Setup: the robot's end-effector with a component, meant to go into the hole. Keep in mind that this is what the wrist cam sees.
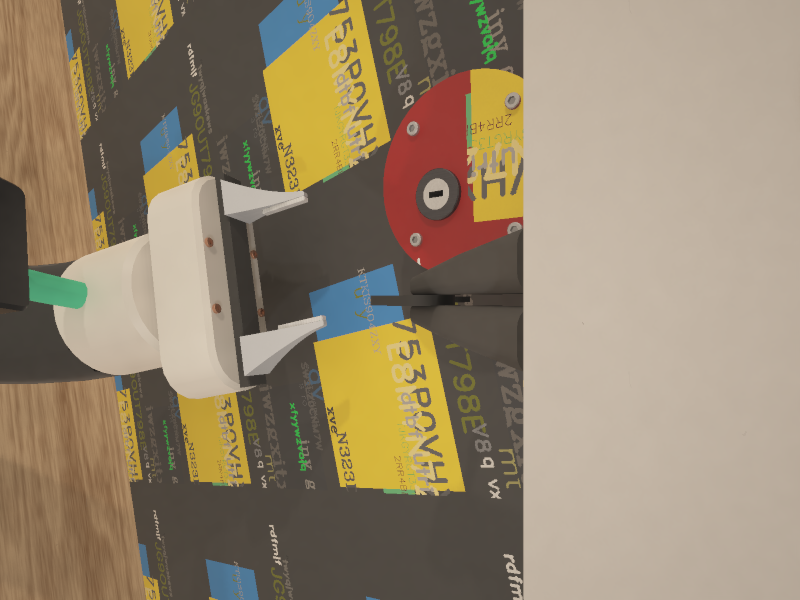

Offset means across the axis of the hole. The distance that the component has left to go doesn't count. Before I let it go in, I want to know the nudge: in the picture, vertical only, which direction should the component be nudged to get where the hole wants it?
Up
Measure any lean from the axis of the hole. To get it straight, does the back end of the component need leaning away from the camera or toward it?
Toward the camera
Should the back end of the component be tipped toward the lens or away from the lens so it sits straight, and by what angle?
Toward the lens, 2°
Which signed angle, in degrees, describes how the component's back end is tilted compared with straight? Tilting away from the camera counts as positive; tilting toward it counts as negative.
+2°
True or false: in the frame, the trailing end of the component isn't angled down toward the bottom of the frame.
True
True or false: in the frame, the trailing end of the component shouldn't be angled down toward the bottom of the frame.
False
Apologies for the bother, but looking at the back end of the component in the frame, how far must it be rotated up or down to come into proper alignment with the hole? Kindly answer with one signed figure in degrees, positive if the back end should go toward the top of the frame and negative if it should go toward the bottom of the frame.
-2°
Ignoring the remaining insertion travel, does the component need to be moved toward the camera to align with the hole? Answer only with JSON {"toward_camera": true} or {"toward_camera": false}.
{"toward_camera": false}
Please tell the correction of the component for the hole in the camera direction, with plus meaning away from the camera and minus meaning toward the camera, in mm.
+22.5 mm
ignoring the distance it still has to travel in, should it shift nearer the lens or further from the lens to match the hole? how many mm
further from the lens, 22.5 mm
